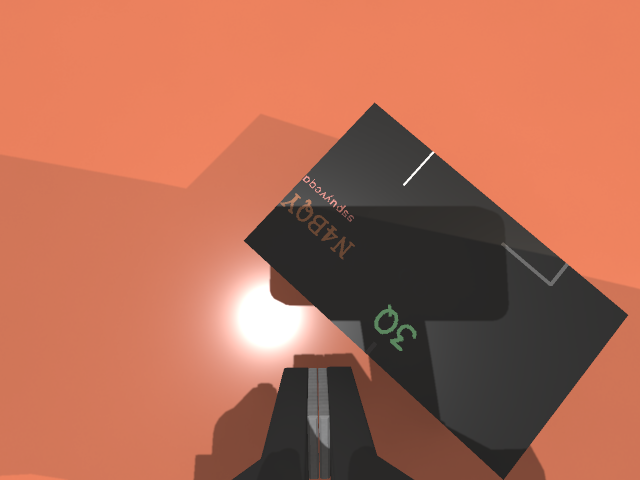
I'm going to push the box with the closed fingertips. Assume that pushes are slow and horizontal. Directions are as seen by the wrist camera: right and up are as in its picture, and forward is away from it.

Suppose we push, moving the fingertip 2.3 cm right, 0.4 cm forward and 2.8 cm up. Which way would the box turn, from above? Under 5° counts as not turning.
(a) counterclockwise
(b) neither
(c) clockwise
b
